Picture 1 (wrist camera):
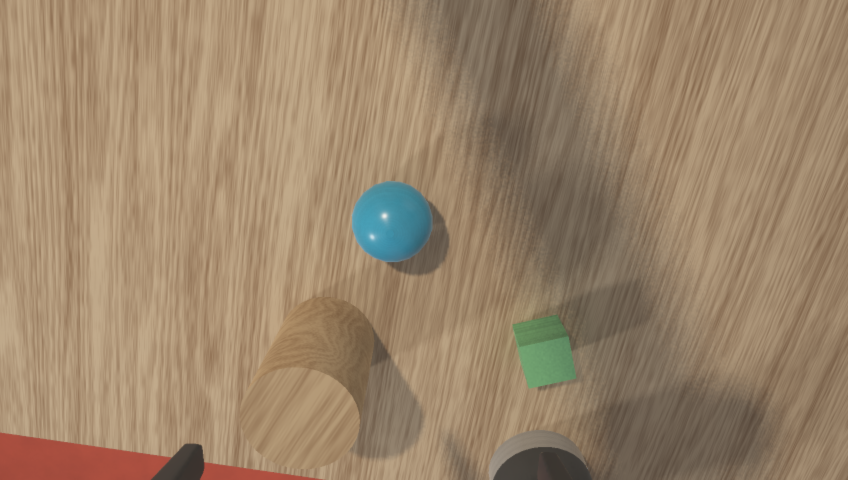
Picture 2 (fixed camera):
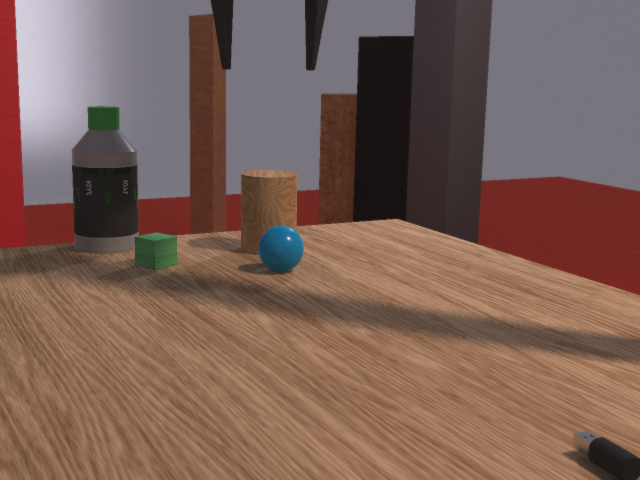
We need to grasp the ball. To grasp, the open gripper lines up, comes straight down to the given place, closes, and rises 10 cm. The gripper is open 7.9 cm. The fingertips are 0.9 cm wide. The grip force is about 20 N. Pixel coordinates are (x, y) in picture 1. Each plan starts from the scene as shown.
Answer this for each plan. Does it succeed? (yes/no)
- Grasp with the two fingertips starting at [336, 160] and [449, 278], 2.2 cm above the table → yes
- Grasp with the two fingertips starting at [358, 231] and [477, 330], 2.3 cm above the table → no
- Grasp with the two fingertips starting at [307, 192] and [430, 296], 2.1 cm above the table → no
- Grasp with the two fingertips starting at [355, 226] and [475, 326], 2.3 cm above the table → no
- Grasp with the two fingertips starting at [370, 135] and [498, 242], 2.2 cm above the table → no
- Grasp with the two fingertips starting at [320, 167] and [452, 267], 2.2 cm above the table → yes
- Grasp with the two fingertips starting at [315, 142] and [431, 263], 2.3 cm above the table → yes
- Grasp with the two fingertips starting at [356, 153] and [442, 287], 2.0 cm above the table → yes
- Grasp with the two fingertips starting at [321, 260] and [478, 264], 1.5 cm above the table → no
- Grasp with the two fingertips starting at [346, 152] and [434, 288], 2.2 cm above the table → yes
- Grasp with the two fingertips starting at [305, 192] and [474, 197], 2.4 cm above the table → no
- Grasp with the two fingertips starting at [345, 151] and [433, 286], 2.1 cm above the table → yes
